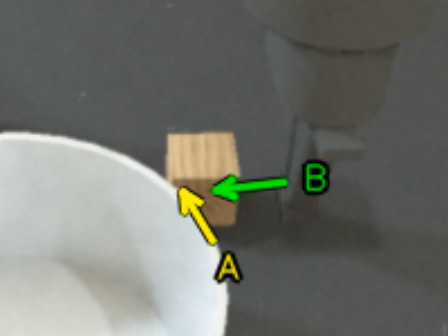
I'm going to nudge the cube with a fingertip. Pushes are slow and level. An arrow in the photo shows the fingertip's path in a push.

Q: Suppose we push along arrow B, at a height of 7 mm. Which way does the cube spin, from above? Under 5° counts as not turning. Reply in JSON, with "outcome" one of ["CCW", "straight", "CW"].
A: {"outcome": "straight"}
